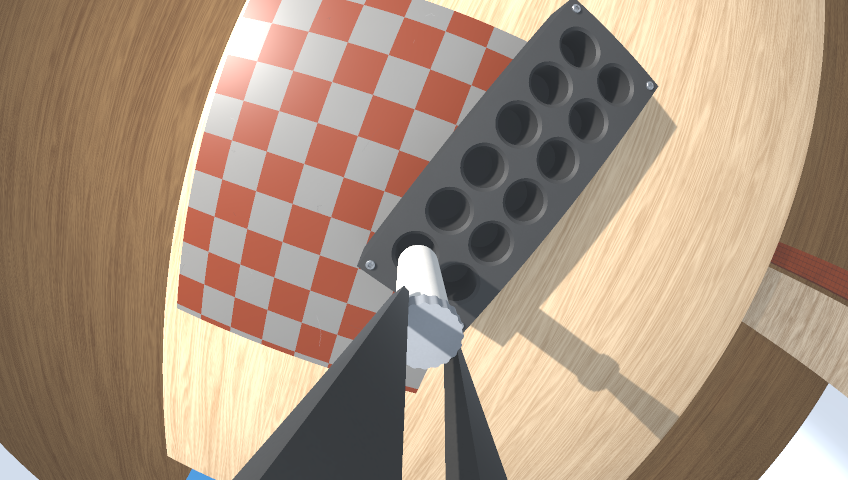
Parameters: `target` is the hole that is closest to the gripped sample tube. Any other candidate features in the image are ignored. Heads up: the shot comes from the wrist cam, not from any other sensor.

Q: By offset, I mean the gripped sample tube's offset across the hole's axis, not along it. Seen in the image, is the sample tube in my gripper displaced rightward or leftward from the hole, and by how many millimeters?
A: Rightward, 0.9 mm

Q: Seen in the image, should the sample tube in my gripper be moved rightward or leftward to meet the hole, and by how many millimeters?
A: Leftward, 0.9 mm
